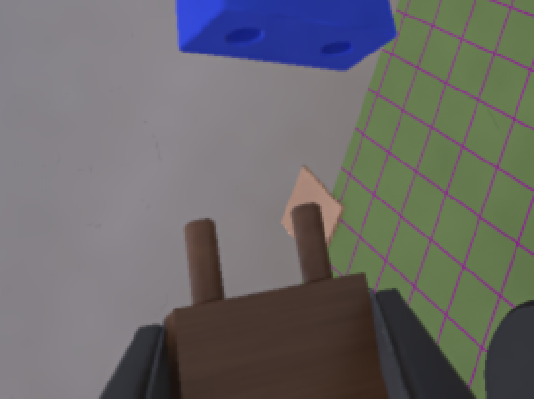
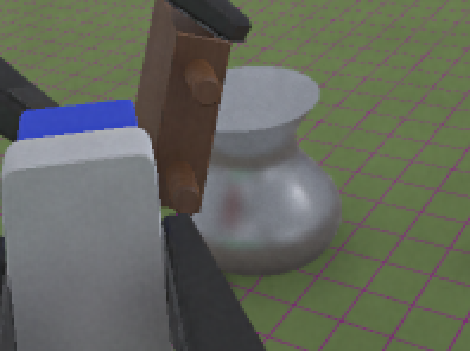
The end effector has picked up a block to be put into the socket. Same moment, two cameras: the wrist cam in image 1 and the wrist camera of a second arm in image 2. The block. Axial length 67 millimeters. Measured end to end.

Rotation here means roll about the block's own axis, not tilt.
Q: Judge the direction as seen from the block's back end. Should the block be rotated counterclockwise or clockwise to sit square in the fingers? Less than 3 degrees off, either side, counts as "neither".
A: Counterclockwise
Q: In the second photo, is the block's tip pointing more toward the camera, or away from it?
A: Toward
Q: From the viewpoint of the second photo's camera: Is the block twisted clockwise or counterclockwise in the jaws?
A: Counterclockwise
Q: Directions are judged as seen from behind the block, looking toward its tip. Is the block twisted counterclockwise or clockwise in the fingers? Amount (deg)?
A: 17 degrees clockwise
